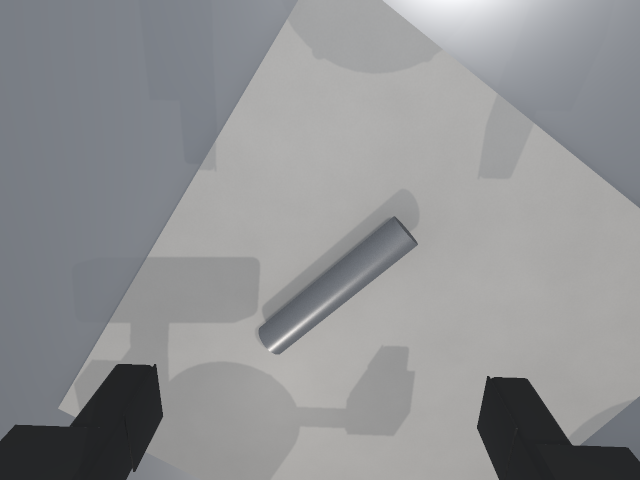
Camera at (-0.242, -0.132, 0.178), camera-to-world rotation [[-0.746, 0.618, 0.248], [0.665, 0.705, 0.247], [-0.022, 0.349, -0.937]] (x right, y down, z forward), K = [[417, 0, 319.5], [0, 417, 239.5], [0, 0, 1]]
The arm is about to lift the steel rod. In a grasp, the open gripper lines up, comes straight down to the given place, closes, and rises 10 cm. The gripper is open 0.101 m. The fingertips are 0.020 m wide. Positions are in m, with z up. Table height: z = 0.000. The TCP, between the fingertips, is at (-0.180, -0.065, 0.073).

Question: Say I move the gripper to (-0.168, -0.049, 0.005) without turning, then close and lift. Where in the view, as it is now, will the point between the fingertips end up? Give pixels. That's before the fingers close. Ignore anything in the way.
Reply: (327, 332)

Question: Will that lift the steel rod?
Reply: Yes

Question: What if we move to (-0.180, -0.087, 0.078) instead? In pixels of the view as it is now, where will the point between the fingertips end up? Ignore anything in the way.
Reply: (269, 363)

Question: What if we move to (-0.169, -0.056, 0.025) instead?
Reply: (318, 345)

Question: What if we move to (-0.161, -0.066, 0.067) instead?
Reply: (279, 412)

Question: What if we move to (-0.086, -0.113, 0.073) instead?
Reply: (21, 454)

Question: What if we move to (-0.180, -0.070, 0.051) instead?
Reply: (312, 346)

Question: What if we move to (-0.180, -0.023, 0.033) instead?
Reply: (387, 391)

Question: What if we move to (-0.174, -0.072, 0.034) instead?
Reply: (301, 326)
